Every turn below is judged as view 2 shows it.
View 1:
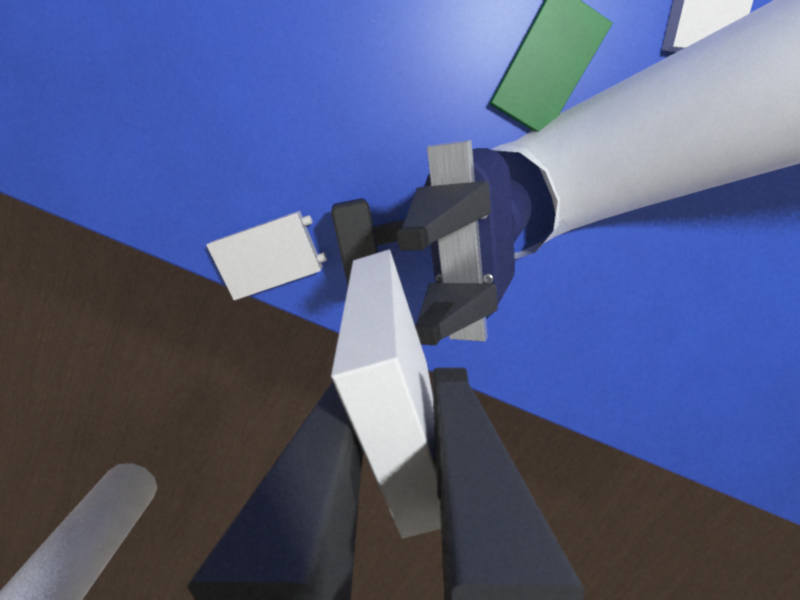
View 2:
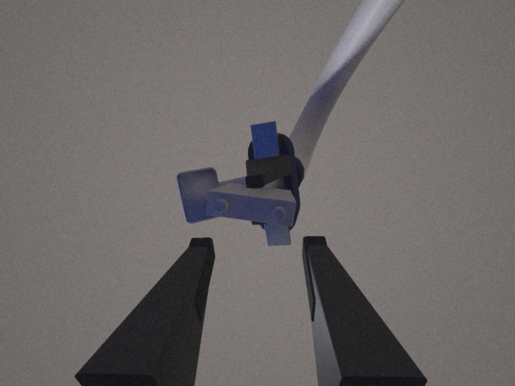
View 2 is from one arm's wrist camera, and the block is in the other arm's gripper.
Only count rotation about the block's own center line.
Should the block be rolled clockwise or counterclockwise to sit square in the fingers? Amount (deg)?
15° counterclockwise
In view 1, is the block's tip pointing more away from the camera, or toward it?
away
